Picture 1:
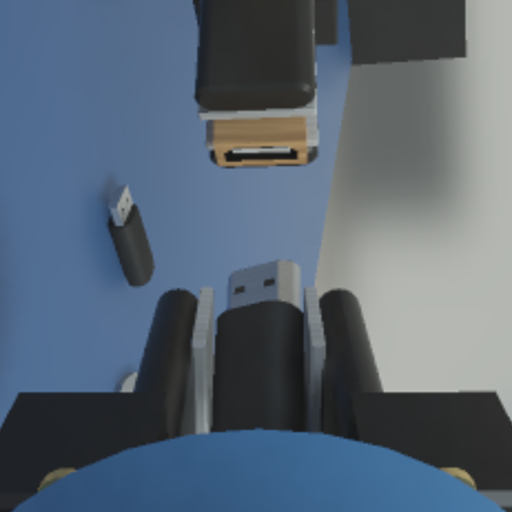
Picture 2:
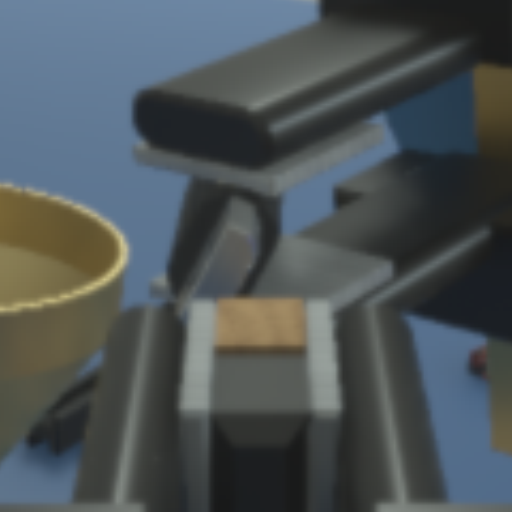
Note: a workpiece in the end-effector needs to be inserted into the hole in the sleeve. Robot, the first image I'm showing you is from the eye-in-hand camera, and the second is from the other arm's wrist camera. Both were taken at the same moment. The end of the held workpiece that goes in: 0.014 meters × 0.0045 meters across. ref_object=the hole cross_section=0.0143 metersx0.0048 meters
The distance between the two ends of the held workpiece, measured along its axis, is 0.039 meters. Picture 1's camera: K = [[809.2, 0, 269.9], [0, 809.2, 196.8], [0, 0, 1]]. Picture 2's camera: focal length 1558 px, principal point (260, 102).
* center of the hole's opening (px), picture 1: (260, 153)
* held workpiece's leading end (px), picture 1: (261, 270)
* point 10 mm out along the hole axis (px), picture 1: (260, 198)
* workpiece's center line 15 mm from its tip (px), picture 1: (259, 347)
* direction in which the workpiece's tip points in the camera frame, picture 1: [0.02, -0.84, 0.54]
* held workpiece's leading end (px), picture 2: (218, 286)
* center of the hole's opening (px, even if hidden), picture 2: (260, 382)
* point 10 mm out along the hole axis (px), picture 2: (260, 336)
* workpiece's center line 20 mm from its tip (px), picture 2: (228, 220)
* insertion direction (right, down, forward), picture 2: [0.00, 0.29, -0.96]
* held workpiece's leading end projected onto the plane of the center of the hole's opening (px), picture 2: (211, 382)
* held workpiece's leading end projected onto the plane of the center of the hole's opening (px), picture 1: (262, 166)
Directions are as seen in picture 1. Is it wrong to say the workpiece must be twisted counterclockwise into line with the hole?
Yes
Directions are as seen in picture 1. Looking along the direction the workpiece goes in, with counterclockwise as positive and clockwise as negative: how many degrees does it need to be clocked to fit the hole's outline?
-27°
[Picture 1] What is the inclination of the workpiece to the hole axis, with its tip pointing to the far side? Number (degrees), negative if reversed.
2
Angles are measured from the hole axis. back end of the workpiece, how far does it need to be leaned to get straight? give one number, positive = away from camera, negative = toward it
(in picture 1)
+2°
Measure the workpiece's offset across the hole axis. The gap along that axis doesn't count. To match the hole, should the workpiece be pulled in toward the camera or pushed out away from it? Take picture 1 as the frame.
Pulled in
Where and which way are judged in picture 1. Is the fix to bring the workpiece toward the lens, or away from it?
Toward the lens, 4.6 mm.
